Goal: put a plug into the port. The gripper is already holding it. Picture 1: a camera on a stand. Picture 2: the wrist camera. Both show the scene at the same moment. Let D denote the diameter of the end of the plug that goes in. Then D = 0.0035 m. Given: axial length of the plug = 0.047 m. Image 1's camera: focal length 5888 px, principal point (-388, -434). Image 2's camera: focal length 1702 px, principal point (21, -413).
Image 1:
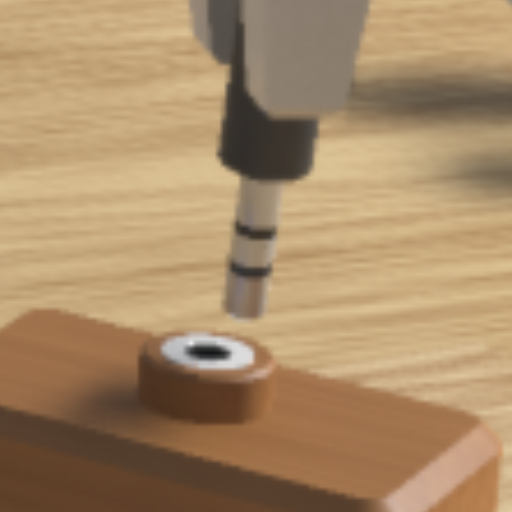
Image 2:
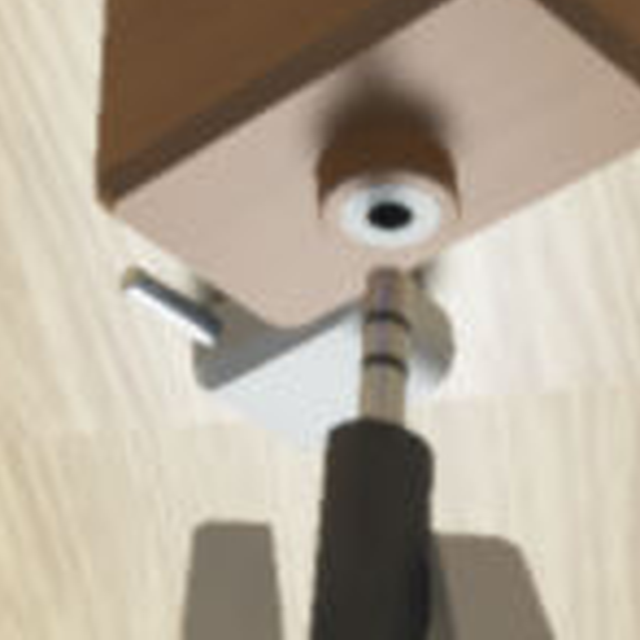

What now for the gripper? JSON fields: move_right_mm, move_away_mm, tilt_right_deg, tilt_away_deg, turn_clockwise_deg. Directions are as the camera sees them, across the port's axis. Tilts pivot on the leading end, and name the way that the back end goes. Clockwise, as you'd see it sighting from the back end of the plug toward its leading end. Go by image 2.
{"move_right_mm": 0.5, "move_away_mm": -2.7, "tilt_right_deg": 8, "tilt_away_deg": 1, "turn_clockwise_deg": 0}
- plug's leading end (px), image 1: (243, 314)
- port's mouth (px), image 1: (208, 352)
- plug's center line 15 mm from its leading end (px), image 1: (266, 148)
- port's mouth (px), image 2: (389, 215)
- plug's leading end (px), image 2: (389, 274)
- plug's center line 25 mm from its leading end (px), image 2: (369, 612)
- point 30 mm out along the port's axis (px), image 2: (435, 628)
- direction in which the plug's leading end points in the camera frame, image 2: [0.23, -0.55, 0.81]
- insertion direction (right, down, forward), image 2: [0.08, -0.55, 0.83]
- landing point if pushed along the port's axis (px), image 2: (385, 237)
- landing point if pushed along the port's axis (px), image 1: (240, 351)
